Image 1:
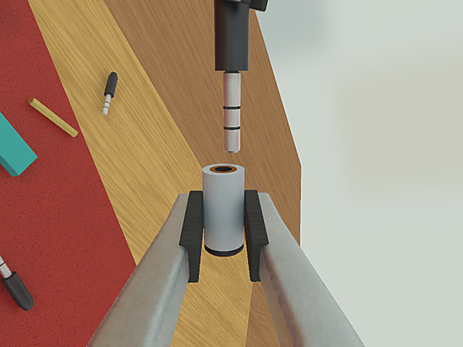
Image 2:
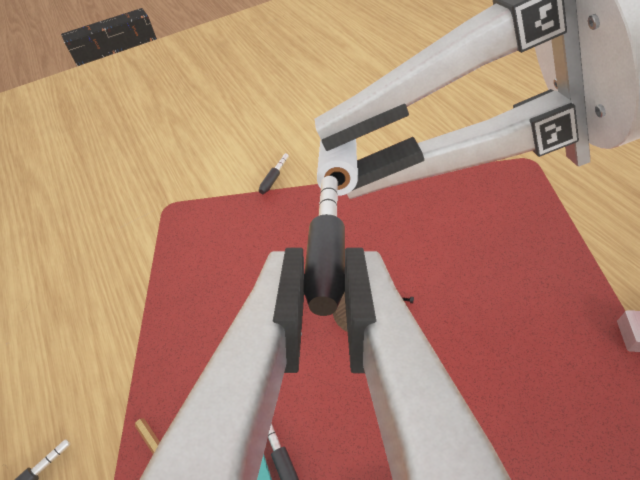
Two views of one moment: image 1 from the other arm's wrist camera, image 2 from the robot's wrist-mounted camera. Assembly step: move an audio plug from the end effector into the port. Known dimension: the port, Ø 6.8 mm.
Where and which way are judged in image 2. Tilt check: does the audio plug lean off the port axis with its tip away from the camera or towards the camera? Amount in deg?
0.0°
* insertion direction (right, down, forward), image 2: [0.05, -0.62, 0.78]
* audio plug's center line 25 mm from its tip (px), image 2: (327, 220)
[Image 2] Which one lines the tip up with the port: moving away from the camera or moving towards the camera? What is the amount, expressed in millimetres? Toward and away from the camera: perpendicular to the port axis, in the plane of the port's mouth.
2.4 mm away
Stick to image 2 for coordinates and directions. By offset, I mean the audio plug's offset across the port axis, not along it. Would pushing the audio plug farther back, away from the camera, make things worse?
No
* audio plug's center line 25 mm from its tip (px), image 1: (231, 85)
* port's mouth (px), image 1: (223, 169)
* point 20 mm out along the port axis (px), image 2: (336, 207)
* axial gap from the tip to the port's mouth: 6.5 mm
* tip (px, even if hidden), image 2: (329, 181)
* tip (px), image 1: (231, 151)
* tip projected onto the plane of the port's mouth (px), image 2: (330, 173)
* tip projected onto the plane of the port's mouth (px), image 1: (231, 167)
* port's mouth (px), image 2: (337, 178)
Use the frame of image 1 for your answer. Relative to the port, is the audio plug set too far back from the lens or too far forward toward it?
Too far back from the lens, 1.7 mm.
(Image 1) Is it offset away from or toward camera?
Away
